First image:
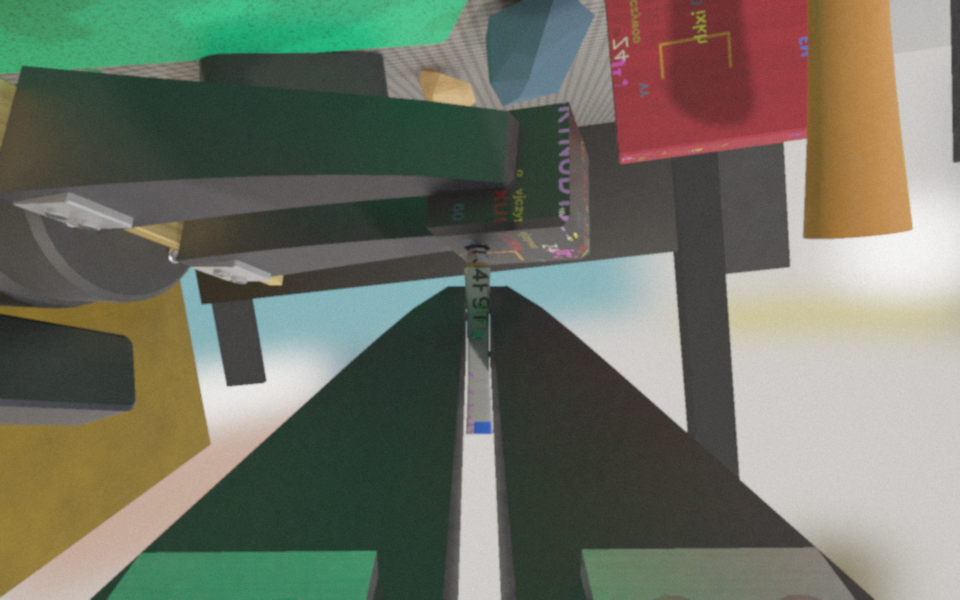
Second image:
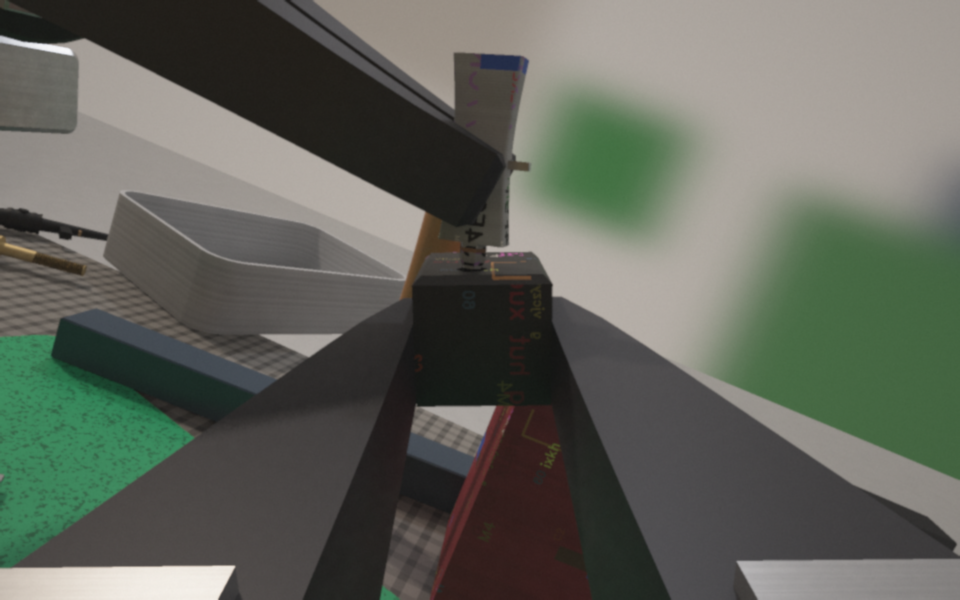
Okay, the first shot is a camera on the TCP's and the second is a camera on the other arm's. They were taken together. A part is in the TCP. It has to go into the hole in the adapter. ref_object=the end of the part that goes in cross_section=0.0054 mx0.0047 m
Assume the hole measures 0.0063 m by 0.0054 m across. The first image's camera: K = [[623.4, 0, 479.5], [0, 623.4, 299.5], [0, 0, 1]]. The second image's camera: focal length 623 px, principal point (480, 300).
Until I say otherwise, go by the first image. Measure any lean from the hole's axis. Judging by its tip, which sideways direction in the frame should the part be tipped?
Right
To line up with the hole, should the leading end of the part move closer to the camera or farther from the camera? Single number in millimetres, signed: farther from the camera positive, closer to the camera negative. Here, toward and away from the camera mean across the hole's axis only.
0.1
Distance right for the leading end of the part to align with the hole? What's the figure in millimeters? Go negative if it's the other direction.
0.0
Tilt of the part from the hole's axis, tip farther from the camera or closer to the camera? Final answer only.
closer
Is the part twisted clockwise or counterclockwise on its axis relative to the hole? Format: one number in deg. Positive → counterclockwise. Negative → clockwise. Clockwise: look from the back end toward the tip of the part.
-18
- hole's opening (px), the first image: (477, 248)
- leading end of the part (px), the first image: (477, 249)
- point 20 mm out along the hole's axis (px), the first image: (474, 338)
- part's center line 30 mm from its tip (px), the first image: (478, 387)
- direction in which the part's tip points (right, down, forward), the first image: [-0.01, -0.99, 0.12]
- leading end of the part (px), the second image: (471, 267)
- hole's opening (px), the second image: (471, 269)
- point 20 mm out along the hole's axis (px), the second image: (470, 165)
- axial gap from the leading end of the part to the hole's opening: 0.4 mm
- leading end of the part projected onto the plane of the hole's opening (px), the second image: (471, 269)
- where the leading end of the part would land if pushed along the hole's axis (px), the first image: (477, 248)
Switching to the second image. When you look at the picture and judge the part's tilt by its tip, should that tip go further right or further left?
The tip should go further right.
